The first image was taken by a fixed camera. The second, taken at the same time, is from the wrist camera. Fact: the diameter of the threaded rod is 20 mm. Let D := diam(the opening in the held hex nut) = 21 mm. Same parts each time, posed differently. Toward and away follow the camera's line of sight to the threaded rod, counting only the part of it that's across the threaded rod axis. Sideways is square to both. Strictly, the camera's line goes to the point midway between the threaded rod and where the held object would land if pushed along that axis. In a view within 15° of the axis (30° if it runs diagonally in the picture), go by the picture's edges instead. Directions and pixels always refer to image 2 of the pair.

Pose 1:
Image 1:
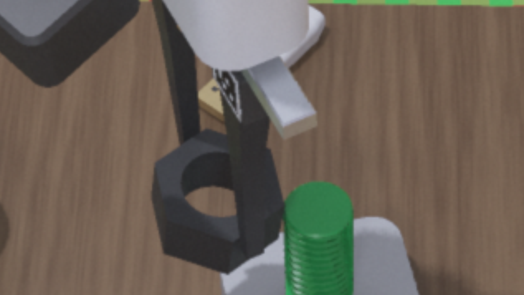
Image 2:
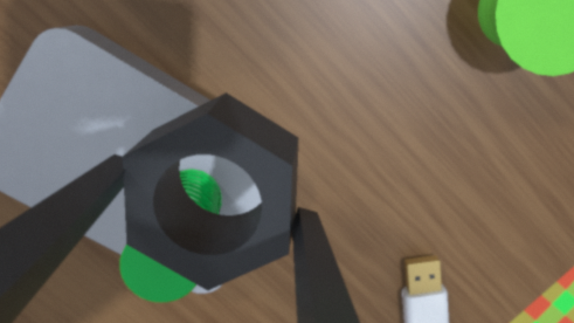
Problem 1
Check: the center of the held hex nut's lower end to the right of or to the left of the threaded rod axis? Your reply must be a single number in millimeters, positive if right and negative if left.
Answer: 6
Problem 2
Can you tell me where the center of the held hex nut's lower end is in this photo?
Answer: x=226, y=172
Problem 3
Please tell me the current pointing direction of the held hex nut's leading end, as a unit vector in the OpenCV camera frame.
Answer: [0.03, -0.24, 0.97]

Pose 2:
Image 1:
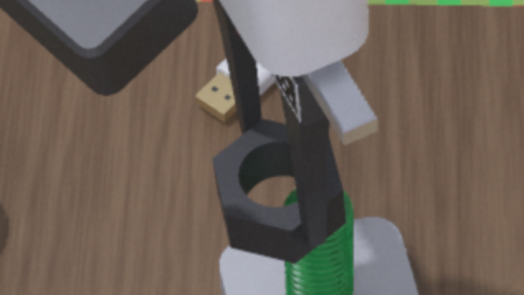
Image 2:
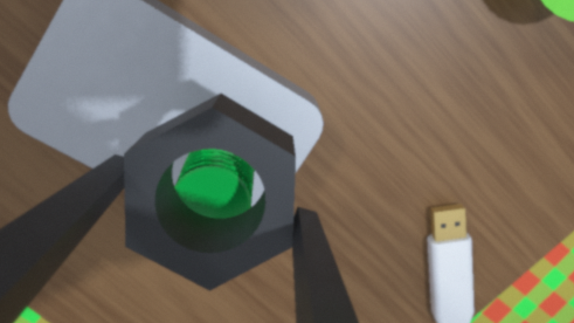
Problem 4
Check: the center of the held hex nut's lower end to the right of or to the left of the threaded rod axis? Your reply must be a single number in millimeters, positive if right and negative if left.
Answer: 0
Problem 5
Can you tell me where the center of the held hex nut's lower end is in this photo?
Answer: x=220, y=174
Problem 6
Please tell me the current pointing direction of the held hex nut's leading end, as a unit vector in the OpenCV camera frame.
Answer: [-0.09, -0.17, 0.98]

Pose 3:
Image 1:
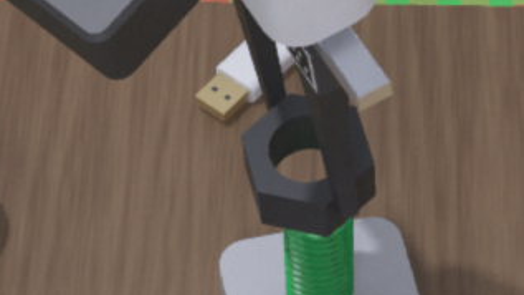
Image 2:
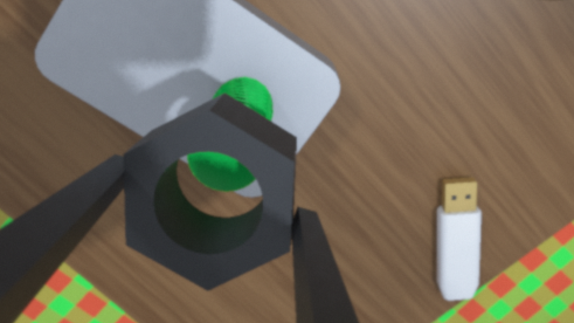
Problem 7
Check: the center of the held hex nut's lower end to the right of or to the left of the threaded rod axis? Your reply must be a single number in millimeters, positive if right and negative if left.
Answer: 1
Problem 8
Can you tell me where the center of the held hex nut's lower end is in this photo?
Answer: x=224, y=173
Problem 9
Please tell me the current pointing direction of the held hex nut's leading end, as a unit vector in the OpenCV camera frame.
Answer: [-0.01, -0.20, 0.98]
